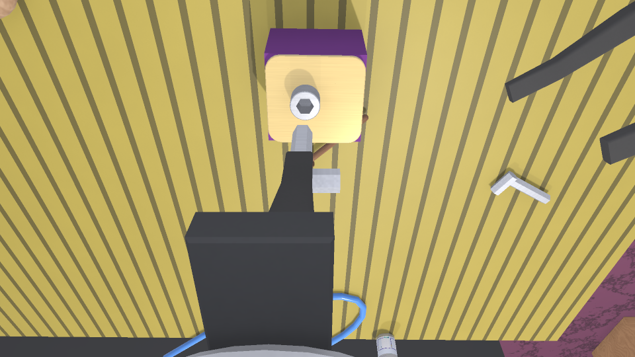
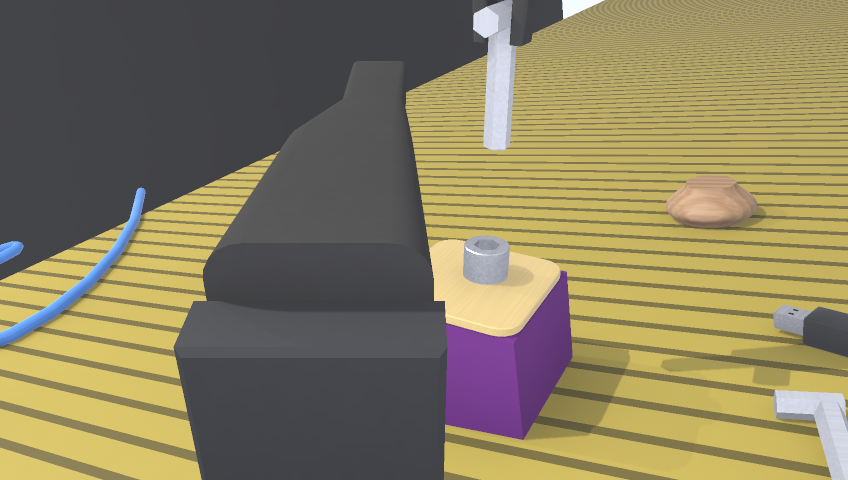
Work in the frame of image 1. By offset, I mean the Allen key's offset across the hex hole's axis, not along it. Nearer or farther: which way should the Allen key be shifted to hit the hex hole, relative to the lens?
Farther

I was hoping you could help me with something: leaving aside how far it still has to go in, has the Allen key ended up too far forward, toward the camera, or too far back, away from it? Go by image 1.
forward
